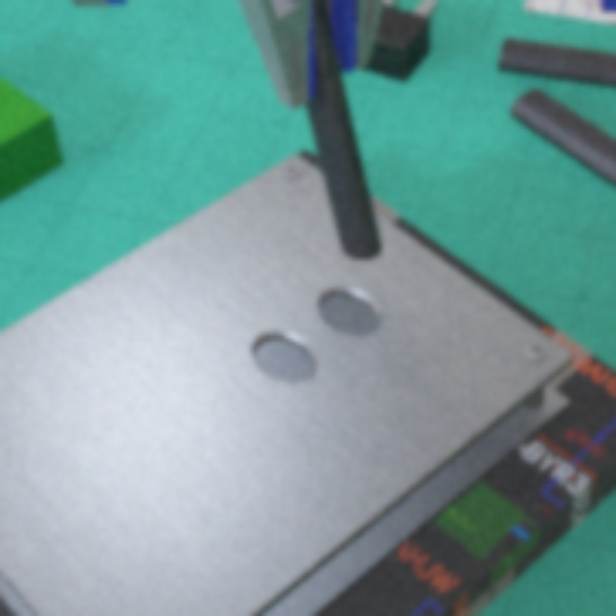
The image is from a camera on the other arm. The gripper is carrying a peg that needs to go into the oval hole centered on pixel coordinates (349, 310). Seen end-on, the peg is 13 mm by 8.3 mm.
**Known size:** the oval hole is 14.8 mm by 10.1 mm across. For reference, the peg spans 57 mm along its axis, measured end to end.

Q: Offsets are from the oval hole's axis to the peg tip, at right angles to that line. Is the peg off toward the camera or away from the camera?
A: away from the camera
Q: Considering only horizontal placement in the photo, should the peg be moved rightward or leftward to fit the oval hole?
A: It should be moved leftward.
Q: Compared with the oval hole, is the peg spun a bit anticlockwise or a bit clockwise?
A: clockwise
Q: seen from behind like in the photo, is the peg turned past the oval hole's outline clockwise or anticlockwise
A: clockwise
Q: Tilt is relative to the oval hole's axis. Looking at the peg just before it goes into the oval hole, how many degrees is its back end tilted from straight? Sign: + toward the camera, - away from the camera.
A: -16°
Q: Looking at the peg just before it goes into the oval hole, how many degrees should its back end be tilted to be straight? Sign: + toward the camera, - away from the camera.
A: +16°
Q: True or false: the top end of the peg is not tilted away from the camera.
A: False
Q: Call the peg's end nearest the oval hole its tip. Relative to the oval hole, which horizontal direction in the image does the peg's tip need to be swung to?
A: Left
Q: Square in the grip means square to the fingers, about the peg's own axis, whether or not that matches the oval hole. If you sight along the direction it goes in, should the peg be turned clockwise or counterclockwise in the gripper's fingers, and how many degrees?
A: Counterclockwise, 23 degrees
